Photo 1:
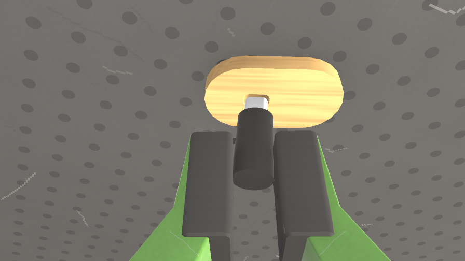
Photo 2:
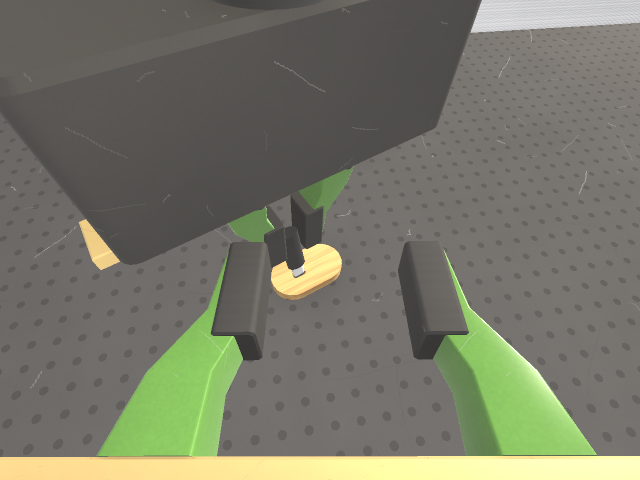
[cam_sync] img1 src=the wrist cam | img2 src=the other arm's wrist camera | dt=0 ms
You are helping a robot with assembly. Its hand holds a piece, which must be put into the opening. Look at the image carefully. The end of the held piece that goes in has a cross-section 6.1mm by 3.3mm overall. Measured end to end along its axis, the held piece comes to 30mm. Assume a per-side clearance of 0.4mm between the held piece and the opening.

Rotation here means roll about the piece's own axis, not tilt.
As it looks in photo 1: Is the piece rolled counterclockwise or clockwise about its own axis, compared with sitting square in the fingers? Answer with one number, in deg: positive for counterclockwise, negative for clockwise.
-0.3
